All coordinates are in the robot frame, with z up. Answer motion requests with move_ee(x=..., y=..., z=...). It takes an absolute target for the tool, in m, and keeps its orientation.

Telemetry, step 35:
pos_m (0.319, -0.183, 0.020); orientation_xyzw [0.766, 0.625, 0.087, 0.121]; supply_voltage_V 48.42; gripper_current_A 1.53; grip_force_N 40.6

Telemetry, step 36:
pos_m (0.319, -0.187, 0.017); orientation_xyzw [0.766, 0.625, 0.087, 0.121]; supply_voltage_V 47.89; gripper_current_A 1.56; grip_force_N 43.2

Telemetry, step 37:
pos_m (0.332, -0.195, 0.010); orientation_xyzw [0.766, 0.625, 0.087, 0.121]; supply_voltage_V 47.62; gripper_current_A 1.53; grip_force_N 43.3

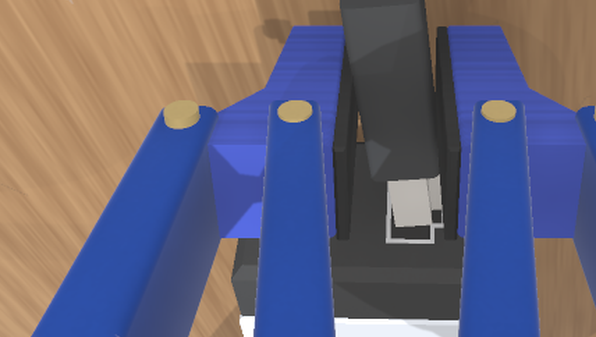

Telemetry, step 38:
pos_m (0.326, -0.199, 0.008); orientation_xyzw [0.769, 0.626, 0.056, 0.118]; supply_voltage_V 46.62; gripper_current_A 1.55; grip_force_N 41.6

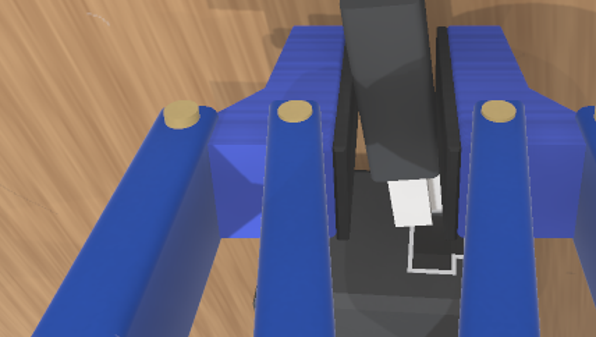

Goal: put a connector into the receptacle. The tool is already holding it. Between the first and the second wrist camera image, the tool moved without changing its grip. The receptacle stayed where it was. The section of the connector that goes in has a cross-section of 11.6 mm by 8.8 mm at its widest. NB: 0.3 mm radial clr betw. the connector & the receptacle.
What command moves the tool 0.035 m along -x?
move_ee(x=0.291, y=-0.199, z=0.008)

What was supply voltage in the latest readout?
46.62 V
